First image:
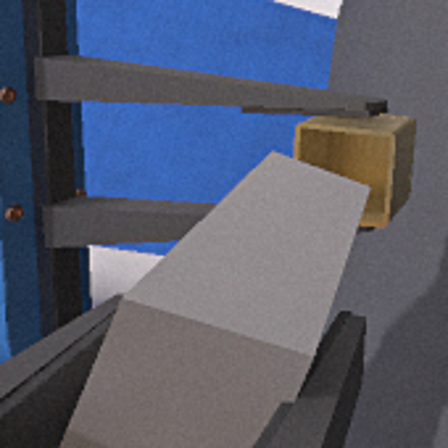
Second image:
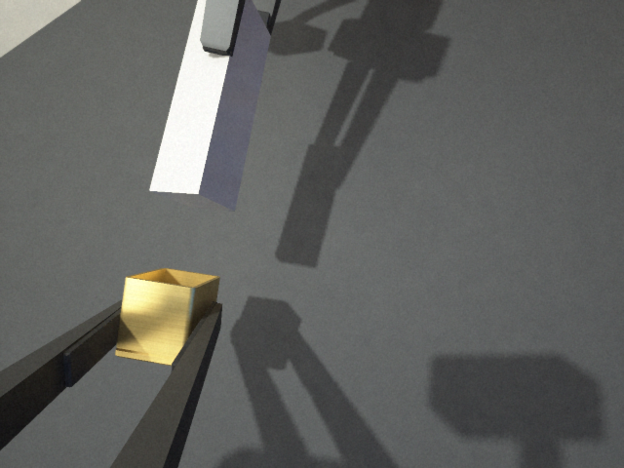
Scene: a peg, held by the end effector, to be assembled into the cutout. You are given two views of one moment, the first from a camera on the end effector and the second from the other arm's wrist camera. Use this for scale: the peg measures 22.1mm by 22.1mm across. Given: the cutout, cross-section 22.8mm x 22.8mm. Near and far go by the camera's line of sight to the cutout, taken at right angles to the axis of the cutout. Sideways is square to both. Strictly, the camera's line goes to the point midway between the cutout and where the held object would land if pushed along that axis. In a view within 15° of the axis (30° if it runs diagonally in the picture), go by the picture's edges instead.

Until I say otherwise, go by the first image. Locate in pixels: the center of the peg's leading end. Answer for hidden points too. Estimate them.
(303, 214)

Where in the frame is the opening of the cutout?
(342, 175)

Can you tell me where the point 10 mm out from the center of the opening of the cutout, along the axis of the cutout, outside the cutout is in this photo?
(330, 184)

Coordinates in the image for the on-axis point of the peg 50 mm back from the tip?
(250, 303)

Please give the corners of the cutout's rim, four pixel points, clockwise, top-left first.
(300, 127), (390, 137), (383, 223), (294, 214)

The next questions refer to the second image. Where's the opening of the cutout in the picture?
(177, 276)

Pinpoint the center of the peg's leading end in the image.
(194, 201)

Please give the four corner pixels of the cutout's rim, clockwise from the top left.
(129, 276), (165, 268), (217, 276), (192, 287)

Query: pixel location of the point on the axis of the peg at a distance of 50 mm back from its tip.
(221, 85)

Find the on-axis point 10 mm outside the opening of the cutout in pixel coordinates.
(181, 251)

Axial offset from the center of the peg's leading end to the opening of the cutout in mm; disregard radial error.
29.8 mm

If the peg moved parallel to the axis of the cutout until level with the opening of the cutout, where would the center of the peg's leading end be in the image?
(183, 277)

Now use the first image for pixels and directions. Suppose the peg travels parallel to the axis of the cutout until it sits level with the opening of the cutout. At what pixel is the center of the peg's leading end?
(342, 184)

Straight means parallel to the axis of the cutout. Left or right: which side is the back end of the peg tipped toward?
Right

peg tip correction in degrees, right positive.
9

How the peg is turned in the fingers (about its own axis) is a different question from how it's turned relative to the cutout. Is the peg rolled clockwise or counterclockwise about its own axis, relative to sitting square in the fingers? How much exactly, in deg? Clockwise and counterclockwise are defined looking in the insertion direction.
Clockwise, 18°

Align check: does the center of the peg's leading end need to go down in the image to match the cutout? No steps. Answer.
No

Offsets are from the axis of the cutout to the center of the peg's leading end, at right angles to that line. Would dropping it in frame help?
No

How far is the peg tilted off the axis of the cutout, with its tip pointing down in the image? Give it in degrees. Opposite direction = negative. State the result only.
-1

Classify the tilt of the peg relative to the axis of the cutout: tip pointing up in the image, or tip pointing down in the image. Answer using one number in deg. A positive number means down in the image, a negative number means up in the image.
-1

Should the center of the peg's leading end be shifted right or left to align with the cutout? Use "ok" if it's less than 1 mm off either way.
ok

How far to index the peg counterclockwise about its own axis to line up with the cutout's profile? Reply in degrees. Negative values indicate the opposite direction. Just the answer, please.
+18

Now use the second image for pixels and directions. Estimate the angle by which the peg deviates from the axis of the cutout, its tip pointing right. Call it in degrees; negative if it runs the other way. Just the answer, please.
-4
